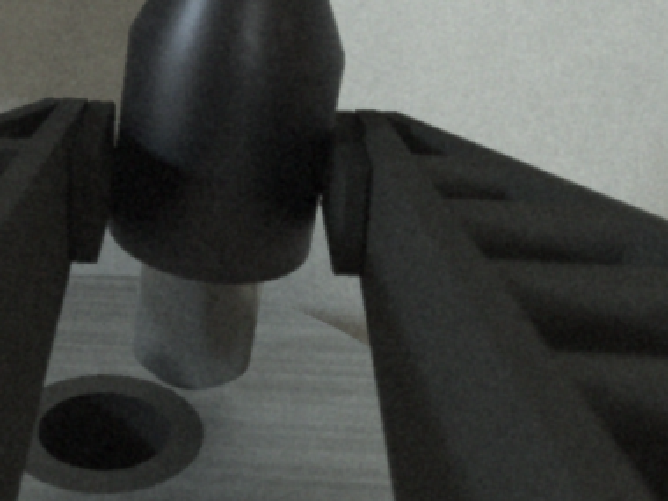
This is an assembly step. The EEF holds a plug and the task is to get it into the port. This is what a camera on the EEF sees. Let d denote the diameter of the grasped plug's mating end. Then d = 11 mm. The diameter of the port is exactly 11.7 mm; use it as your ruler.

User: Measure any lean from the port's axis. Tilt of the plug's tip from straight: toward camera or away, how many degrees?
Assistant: Away, 3°
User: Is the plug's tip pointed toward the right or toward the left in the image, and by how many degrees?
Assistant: Toward the left, 6°
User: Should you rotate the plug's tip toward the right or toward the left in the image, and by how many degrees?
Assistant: Toward the right, 6°
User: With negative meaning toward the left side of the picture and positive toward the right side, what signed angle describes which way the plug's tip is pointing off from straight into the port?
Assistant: -6°
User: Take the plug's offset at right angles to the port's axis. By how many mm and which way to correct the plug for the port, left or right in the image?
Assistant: 7.5 mm left
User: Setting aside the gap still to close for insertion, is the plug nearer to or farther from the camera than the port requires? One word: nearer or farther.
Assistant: farther
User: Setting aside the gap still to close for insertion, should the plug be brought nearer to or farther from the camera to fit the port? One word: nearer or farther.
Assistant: nearer
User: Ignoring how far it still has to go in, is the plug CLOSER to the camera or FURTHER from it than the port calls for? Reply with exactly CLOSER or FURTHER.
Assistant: FURTHER
